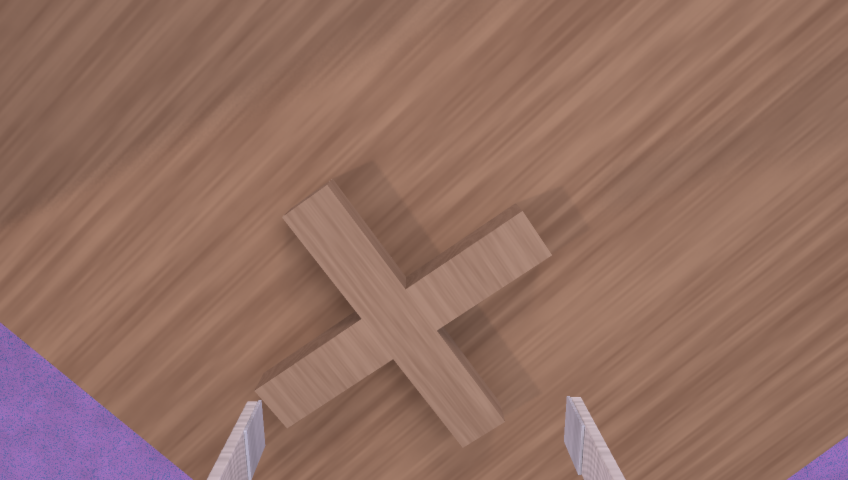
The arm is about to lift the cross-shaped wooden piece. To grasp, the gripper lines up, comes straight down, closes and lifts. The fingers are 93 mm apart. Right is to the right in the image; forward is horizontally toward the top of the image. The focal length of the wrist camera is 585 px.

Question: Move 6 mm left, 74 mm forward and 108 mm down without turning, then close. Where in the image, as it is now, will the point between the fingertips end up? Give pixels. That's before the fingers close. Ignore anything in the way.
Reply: (400, 144)

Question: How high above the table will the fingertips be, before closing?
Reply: 7 mm

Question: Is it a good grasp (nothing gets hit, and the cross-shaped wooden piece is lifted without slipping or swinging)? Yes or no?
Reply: No
